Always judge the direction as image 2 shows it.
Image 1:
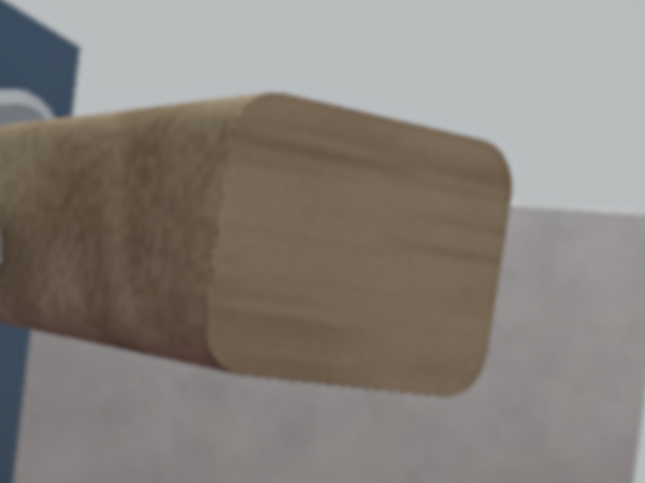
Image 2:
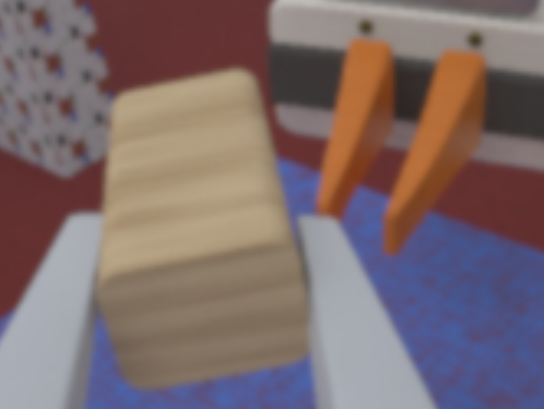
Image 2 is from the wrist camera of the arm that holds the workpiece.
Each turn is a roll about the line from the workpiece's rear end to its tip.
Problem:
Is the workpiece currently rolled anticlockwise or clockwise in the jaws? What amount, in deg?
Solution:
Anticlockwise, 12 degrees
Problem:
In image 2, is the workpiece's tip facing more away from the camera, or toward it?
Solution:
Away
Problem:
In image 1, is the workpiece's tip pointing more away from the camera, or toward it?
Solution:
Toward
